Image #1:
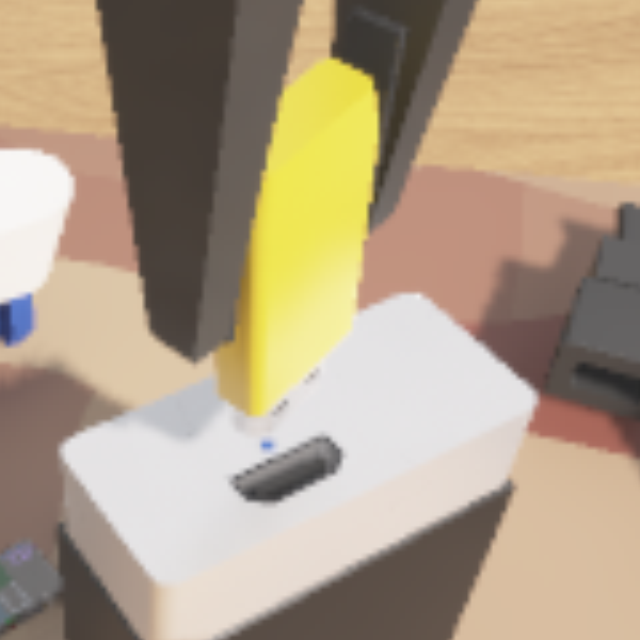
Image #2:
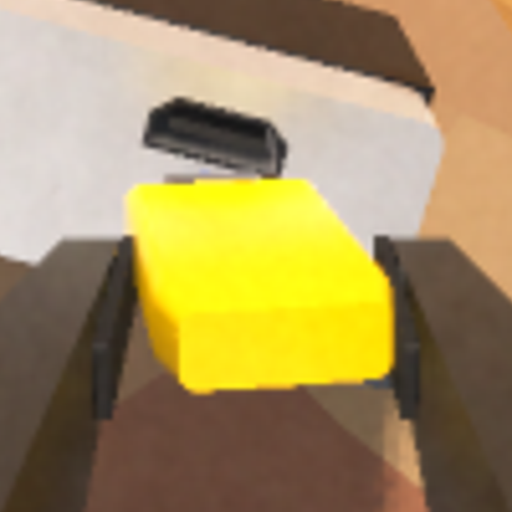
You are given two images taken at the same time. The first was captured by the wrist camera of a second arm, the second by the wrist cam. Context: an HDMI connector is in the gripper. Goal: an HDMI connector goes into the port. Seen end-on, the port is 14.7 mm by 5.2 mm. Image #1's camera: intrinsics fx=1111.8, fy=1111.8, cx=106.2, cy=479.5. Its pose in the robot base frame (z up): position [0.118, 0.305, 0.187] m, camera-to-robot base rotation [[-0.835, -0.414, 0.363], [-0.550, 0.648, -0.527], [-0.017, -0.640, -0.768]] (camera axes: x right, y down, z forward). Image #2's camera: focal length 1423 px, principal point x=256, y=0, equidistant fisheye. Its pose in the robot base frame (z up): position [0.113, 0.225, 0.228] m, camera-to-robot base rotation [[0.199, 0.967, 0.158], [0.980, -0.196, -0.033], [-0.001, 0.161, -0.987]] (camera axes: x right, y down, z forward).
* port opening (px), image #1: x=291, y=472
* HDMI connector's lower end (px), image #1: x=281, y=402
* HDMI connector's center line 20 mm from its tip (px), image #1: x=287, y=299
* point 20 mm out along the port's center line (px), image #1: x=309, y=364
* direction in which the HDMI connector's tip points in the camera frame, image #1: [0.10, 0.52, 0.85]
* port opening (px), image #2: x=217, y=136
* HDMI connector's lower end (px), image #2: x=208, y=193
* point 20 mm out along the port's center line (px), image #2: x=211, y=188
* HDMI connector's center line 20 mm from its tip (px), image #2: x=235, y=247
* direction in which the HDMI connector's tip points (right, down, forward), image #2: [-0.16, -0.12, 0.98]
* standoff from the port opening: 10 mm
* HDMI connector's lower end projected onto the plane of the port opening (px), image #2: x=211, y=167
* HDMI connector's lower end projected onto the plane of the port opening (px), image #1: x=273, y=455
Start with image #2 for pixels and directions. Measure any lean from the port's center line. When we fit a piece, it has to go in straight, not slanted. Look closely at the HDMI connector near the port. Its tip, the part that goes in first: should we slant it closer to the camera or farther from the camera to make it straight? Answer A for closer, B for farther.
A
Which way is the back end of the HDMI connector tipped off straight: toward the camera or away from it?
The back end is tipped toward the camera.
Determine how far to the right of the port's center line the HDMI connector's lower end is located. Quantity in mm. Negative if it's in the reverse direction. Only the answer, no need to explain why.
0
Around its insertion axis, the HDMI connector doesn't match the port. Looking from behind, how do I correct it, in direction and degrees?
Clockwise by 15°
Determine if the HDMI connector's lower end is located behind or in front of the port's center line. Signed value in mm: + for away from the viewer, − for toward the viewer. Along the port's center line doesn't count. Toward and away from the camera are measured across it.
4
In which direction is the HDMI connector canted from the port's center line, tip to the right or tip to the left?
left
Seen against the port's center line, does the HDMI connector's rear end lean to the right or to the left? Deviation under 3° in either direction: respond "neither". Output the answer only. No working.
right
